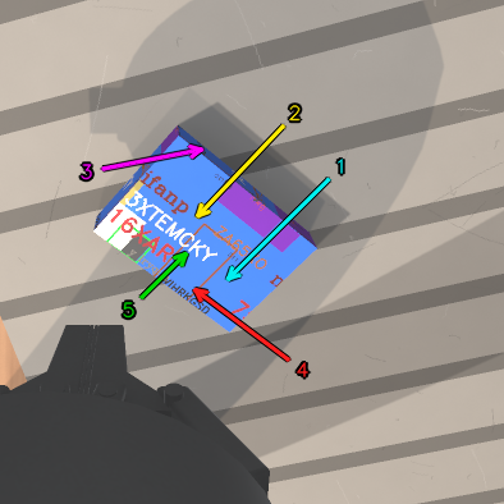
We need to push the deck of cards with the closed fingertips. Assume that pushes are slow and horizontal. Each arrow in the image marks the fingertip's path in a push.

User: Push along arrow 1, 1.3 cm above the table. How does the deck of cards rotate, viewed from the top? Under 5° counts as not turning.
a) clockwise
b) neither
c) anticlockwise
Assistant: a
